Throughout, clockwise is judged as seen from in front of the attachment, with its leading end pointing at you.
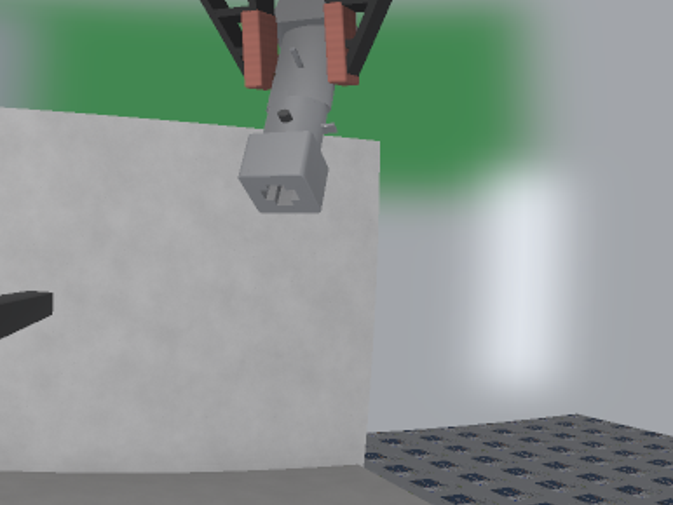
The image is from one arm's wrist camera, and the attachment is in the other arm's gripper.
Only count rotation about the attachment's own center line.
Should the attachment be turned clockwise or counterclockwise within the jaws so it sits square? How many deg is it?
clockwise, 1 degree
